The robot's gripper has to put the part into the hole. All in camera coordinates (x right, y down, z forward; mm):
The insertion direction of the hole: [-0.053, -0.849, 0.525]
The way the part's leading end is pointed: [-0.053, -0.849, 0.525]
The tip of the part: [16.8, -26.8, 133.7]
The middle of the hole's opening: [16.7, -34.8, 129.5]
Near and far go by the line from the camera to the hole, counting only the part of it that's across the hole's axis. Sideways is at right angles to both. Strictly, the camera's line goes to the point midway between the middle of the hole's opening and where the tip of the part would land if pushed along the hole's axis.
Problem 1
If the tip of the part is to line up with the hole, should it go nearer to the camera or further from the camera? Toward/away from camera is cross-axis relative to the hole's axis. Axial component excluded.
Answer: nearer
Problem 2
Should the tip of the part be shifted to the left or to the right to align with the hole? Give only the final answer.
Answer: right
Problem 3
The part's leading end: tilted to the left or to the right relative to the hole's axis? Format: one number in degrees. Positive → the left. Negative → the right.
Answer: 0.0
